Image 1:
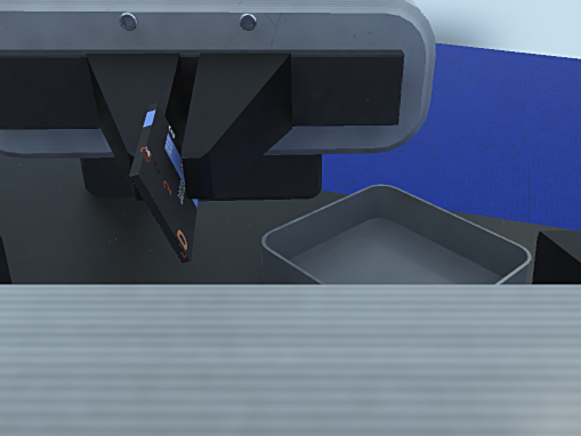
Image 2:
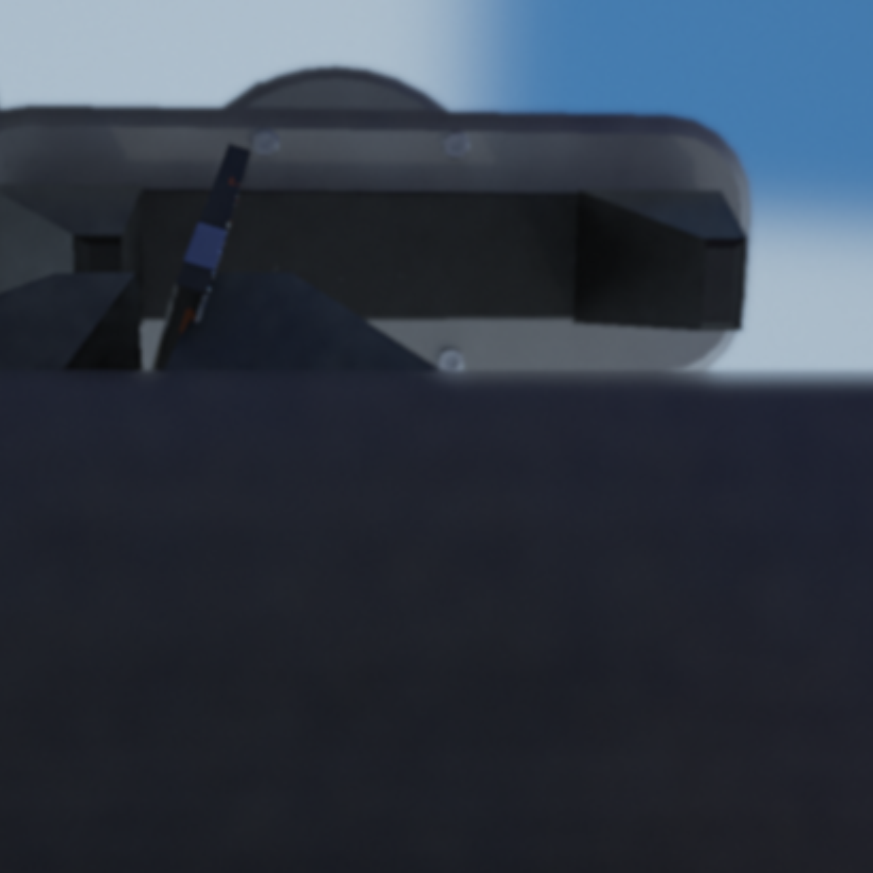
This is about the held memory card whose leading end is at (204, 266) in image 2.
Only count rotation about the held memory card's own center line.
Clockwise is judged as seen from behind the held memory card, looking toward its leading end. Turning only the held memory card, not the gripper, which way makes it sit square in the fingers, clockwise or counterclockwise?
counterclockwise

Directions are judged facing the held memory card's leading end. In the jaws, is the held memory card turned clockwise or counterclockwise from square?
counterclockwise

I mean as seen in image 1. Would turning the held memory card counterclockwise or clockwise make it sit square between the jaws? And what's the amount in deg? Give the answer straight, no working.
18° clockwise

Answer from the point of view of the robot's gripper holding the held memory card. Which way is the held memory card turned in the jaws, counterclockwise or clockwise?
clockwise
